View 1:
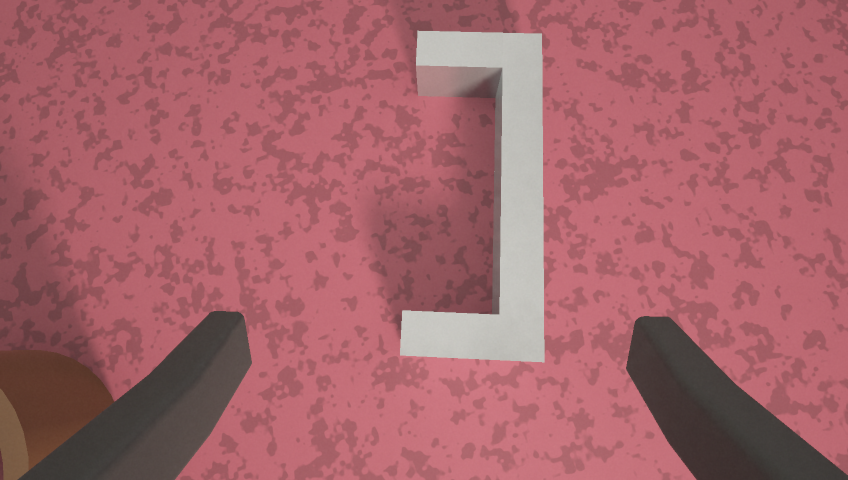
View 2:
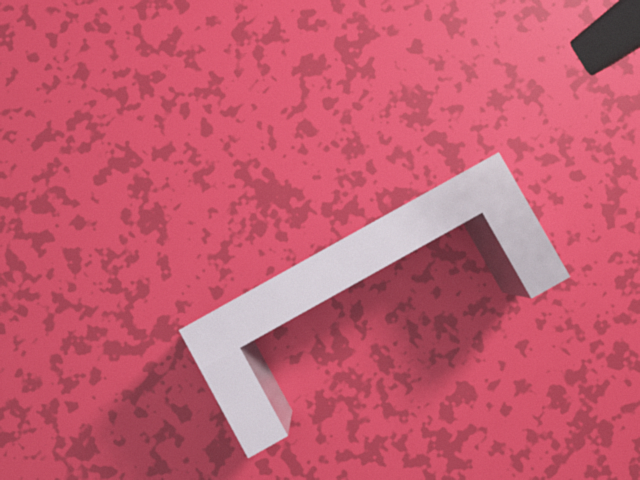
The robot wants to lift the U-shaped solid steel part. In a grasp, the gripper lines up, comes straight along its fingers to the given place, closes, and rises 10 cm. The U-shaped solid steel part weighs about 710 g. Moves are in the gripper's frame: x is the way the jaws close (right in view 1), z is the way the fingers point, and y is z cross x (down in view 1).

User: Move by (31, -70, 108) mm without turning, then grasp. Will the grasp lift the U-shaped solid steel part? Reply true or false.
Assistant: false

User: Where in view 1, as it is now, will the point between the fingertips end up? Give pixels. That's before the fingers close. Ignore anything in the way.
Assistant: (521, 24)
